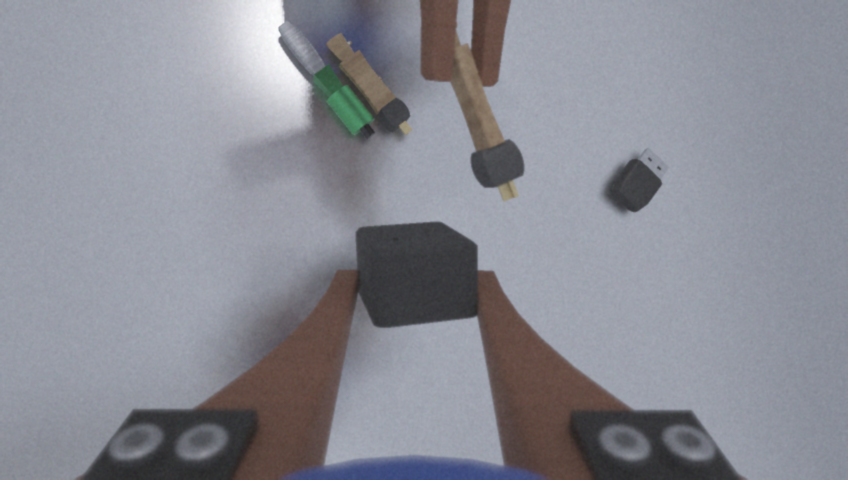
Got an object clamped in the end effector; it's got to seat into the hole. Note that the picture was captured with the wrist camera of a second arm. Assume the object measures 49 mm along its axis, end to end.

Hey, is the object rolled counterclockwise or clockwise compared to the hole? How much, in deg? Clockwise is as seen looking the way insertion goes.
Unclear from this view: probably between 12 degrees clockwise and 21 degrees counterclockwise. I'd look again from closer, or from another side.

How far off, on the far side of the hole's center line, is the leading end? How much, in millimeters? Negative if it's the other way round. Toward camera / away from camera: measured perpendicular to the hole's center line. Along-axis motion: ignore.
10.5

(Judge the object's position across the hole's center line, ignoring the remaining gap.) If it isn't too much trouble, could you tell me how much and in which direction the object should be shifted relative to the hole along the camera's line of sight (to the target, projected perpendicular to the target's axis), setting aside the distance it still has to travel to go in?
10.5 mm toward the camera

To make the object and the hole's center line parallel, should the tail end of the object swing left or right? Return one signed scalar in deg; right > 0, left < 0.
21
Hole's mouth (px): (391, 238)
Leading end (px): (510, 198)
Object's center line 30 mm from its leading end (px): (467, 86)
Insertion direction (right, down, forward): [0.03, 0.98, 0.21]
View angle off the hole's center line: 78 degrees
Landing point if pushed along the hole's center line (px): (509, 228)
